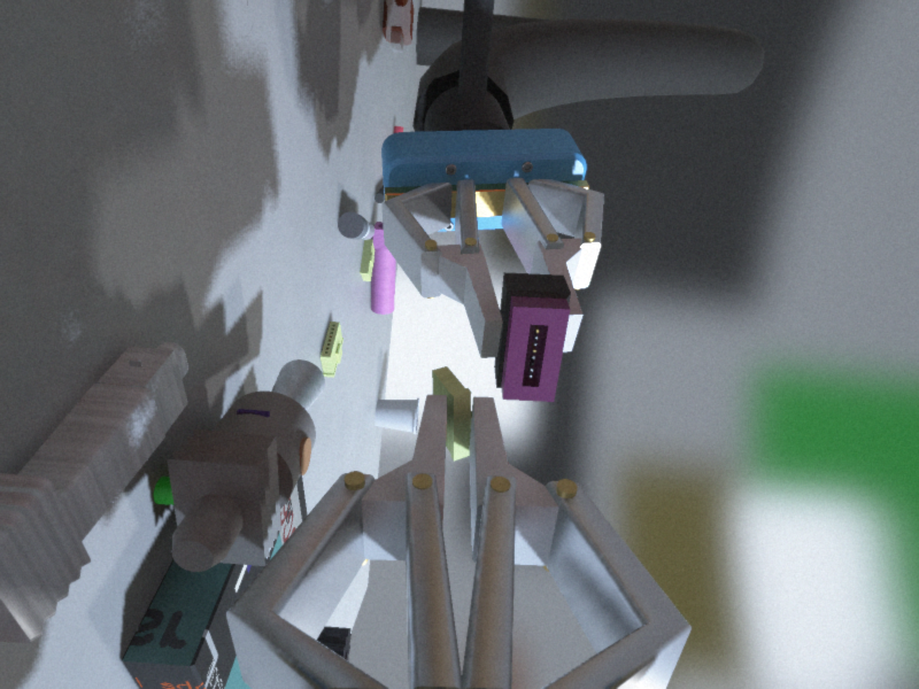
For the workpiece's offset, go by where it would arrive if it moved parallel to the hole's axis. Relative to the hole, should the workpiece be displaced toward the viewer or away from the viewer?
Toward the viewer
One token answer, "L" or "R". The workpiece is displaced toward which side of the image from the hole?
L
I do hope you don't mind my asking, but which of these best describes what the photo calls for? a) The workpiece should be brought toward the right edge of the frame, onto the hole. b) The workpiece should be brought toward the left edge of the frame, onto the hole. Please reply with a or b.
a
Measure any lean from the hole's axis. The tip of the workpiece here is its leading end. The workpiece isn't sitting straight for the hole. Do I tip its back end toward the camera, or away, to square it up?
Toward
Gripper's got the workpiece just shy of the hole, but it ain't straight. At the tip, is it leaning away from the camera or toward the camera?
Toward
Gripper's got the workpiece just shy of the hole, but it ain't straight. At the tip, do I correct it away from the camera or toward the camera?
Away
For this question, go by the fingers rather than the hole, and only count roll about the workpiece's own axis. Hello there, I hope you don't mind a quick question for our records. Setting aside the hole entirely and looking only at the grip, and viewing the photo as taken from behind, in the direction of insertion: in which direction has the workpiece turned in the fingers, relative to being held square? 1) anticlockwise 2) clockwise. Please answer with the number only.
1
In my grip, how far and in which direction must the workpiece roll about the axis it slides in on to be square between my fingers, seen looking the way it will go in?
3° clockwise
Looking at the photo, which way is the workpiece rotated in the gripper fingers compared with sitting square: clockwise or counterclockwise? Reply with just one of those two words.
counterclockwise
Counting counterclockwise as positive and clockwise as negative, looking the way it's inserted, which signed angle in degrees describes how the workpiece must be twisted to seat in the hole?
-3°
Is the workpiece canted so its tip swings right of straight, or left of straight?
Left
